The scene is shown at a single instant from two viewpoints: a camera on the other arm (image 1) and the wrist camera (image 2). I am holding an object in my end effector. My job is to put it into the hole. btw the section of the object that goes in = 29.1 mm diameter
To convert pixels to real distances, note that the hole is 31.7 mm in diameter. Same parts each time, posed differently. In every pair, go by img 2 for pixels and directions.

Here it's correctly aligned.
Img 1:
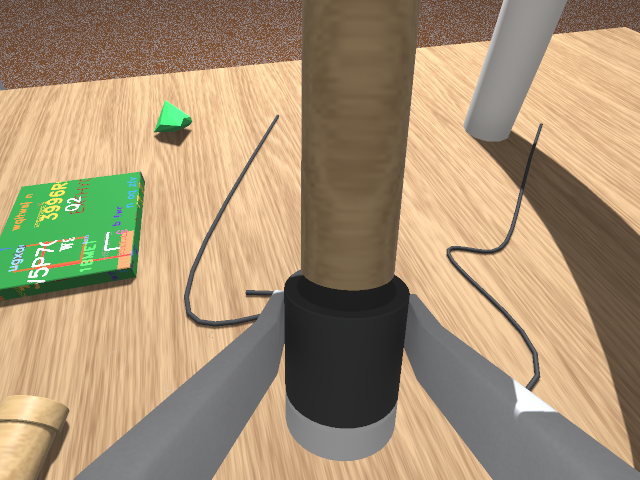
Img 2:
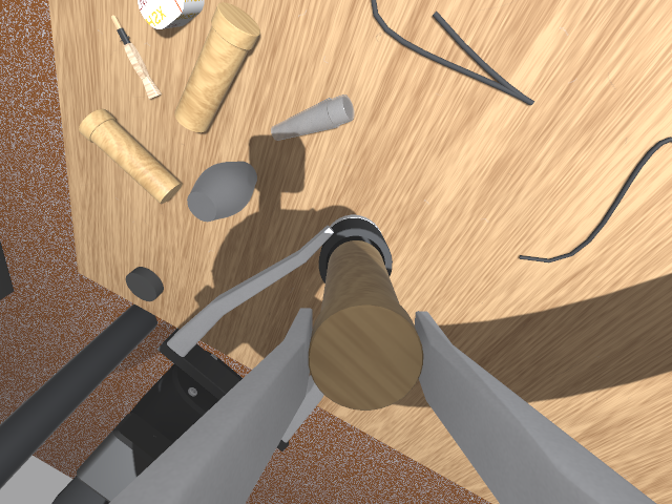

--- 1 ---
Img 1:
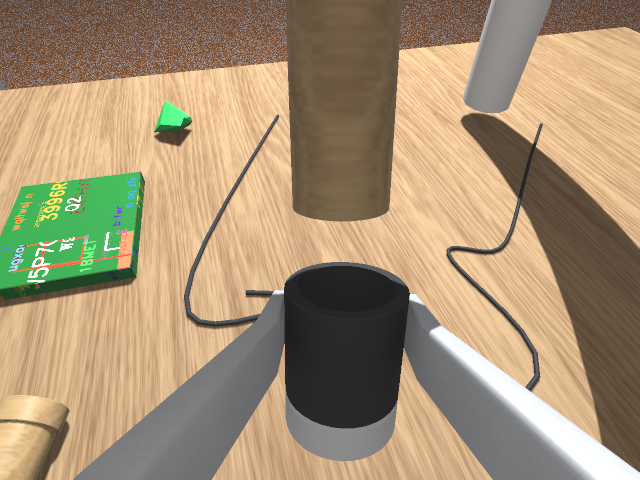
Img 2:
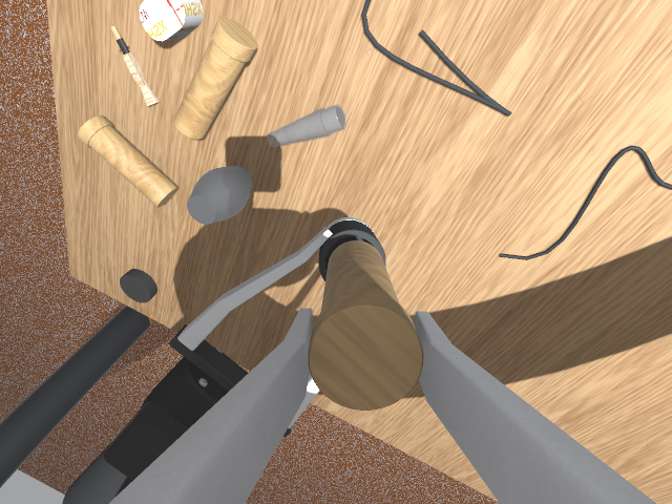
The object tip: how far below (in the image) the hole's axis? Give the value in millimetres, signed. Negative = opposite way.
-4.0
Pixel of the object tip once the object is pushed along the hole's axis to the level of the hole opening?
x=352, y=256

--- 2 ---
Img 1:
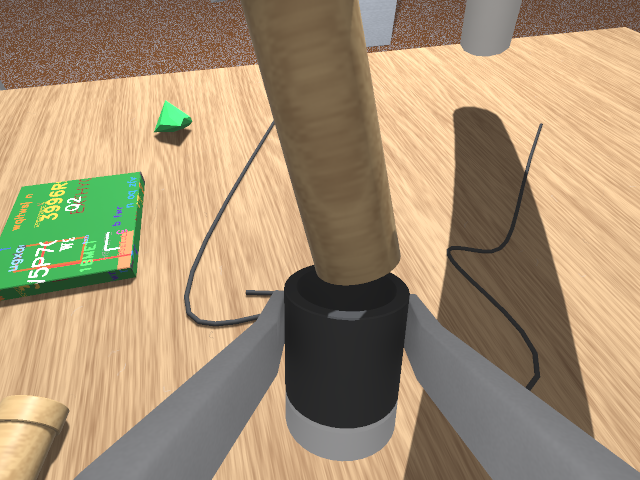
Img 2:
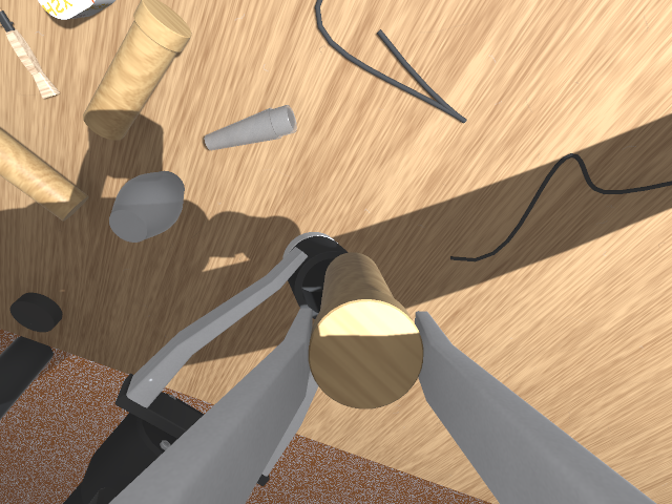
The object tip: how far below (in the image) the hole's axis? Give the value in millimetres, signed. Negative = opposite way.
-4.7
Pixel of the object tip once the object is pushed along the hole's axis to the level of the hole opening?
x=350, y=277

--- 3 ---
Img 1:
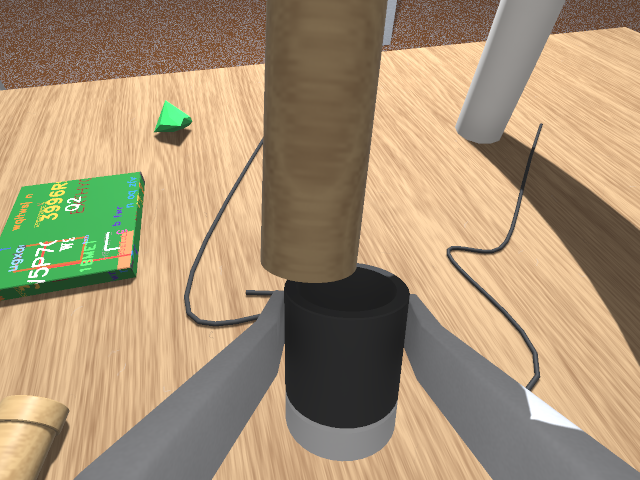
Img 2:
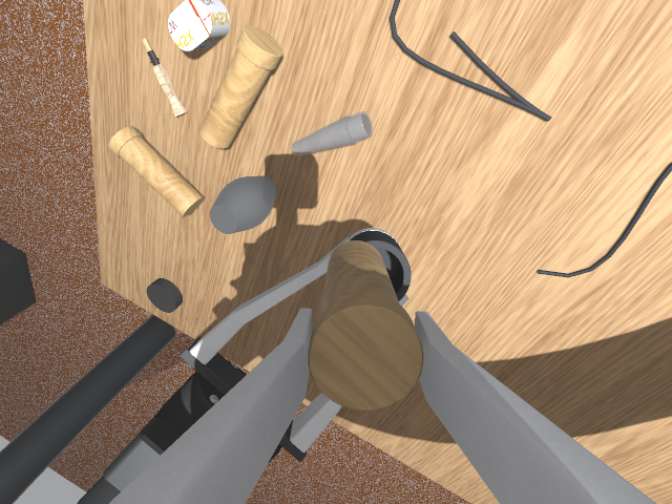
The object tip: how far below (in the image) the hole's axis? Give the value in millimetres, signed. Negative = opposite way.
-6.7
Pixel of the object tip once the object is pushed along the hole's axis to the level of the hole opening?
x=355, y=264

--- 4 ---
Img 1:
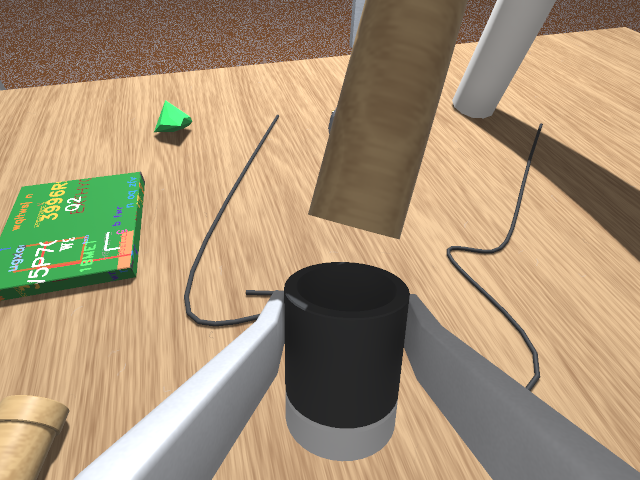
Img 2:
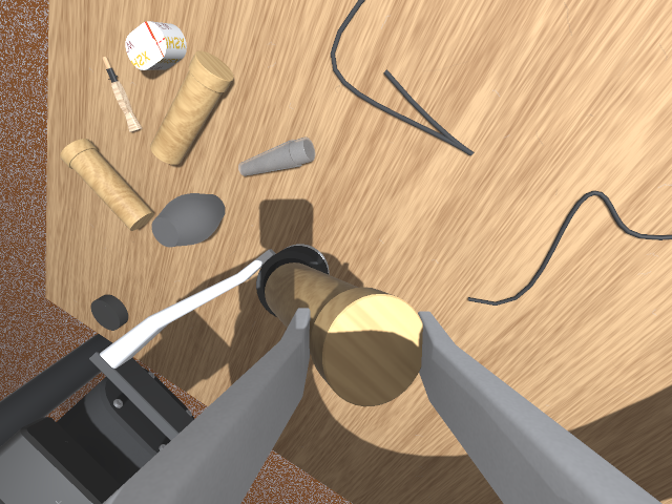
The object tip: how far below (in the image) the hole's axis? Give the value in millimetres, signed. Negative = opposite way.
-1.1
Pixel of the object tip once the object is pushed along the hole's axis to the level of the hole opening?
x=297, y=284
